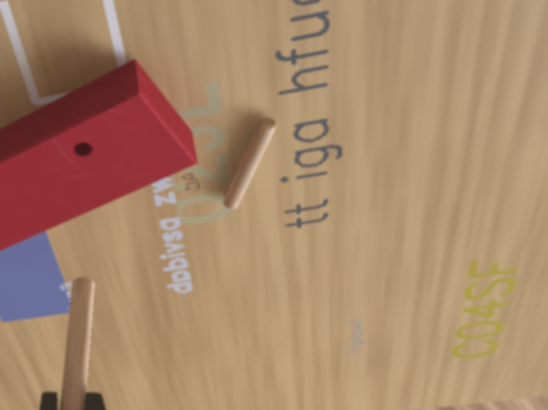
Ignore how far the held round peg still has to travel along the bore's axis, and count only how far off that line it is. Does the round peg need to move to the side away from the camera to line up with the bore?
Yes
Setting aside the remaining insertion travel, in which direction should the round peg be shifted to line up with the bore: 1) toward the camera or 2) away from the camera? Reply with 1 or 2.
2
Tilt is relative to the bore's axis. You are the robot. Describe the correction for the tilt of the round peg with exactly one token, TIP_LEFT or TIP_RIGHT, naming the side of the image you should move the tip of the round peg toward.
TIP_LEFT
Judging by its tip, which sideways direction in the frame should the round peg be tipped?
Left
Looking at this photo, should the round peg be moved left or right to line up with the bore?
It should be moved right.
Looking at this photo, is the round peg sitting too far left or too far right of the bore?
It's sitting too far left.
